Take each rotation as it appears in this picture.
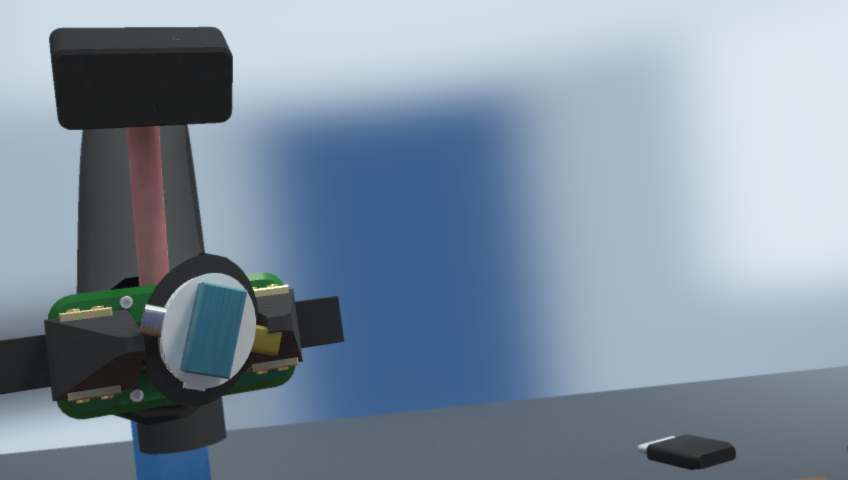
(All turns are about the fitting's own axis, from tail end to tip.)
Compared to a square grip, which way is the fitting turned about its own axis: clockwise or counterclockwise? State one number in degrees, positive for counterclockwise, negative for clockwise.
-18

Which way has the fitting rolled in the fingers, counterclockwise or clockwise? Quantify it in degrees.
18 degrees clockwise
